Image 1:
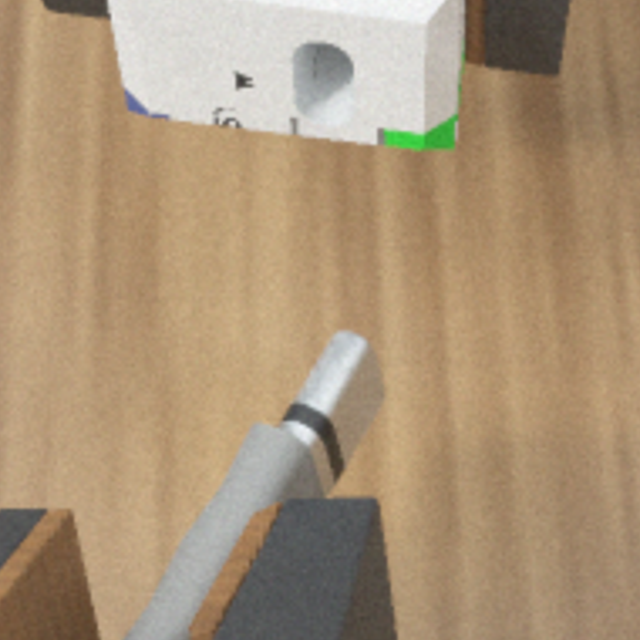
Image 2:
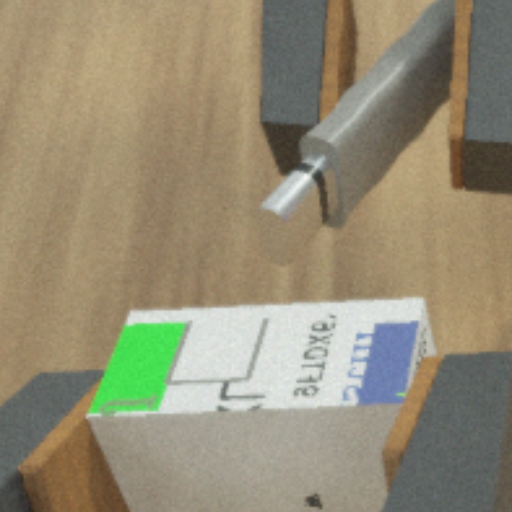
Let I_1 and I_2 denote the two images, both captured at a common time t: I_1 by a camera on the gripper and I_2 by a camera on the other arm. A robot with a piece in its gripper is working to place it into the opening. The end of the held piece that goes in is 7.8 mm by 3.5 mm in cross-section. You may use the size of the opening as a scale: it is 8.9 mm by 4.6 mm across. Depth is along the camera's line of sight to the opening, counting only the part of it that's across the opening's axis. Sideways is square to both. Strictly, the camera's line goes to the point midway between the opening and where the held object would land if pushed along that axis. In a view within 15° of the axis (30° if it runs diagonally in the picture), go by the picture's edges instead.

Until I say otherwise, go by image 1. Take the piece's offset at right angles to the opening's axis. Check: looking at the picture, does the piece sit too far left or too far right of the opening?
Too far right

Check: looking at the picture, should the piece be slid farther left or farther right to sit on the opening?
Farther left

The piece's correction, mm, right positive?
-5 mm

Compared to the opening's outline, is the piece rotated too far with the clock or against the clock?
against

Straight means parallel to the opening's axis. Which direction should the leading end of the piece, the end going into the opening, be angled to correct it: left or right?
left

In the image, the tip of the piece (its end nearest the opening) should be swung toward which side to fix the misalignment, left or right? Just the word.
left
